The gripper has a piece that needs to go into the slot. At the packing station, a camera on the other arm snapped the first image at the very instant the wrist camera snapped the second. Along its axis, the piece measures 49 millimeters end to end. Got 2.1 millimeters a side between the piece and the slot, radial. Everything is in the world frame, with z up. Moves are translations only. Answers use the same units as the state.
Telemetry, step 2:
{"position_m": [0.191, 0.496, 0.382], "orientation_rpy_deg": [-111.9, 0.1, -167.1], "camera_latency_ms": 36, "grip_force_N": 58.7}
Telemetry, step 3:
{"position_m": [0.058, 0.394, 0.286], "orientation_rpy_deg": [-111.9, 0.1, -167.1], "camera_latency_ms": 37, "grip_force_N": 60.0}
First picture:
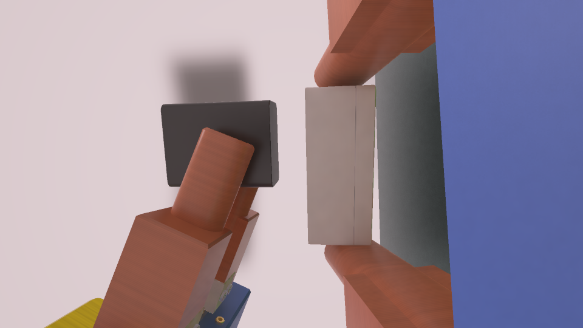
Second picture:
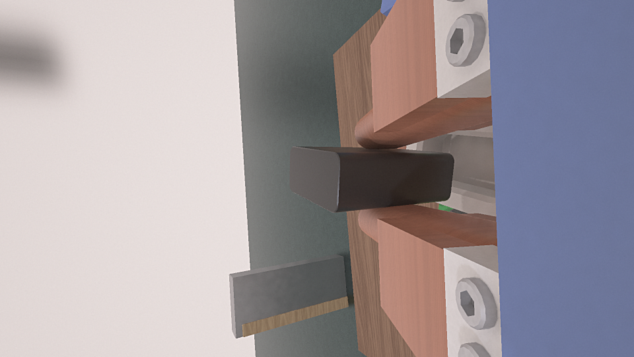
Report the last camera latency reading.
37 ms
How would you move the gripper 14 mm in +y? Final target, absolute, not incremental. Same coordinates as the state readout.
[0.058, 0.408, 0.286]
